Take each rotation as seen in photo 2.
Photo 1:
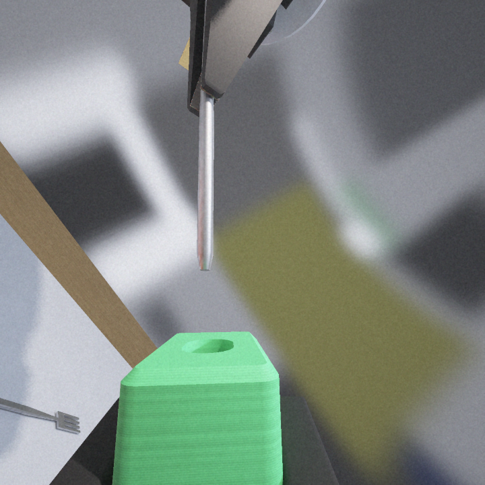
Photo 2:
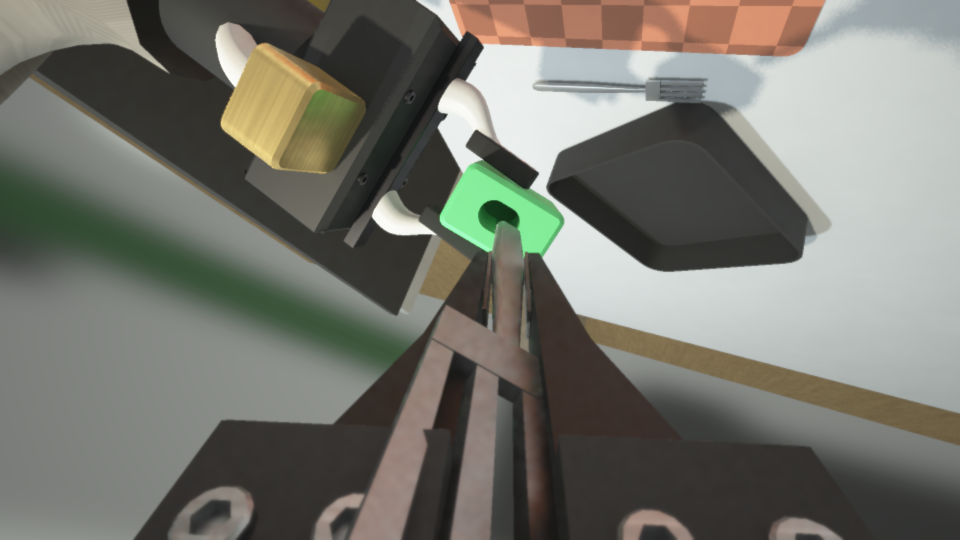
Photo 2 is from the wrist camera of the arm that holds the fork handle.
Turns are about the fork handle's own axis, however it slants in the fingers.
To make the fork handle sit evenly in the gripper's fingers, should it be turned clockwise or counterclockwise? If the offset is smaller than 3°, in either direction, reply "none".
counterclockwise
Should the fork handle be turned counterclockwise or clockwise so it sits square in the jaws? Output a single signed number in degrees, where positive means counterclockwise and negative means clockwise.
30.1
